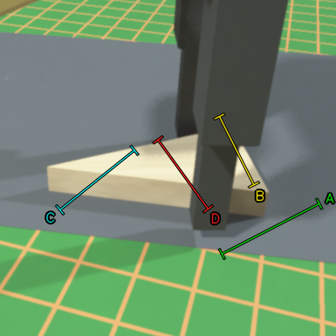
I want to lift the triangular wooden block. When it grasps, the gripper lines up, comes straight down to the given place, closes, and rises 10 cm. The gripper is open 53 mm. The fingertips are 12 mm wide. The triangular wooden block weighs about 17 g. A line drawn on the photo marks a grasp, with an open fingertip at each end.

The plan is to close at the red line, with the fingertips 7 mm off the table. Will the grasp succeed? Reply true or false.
true
